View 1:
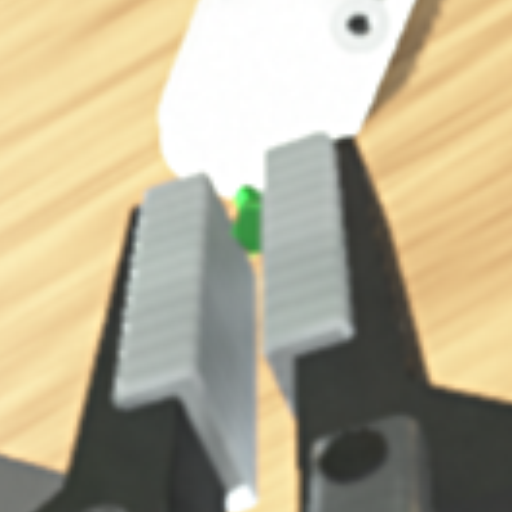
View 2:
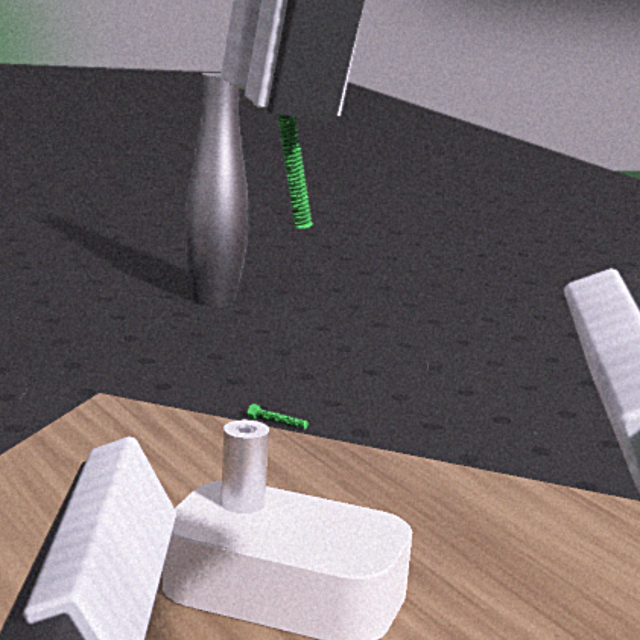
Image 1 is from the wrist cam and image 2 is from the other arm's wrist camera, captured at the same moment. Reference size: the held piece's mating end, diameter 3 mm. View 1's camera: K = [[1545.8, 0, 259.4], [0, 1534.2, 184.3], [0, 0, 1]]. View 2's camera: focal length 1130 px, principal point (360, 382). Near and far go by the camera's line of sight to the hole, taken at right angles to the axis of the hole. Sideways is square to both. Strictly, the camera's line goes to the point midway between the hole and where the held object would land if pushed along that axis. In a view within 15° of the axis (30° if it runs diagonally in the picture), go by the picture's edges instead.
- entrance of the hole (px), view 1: (360, 25)
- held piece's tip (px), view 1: (247, 194)
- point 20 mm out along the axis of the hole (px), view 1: (384, 64)
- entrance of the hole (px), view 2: (246, 428)
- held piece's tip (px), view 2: (303, 226)
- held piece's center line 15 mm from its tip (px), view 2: (288, 132)
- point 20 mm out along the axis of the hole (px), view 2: (251, 327)
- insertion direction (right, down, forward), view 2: [-0.08, 0.93, 0.35]
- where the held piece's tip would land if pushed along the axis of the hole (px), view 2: (288, 472)
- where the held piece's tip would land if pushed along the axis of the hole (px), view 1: (222, 85)

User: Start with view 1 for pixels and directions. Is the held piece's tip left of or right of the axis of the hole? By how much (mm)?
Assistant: left, 19.8 mm

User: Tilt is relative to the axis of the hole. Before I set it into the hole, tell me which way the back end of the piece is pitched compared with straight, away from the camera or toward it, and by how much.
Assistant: Toward the camera by 12°

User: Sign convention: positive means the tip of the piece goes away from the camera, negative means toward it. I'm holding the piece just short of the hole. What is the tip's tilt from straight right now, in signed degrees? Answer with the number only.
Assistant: 12
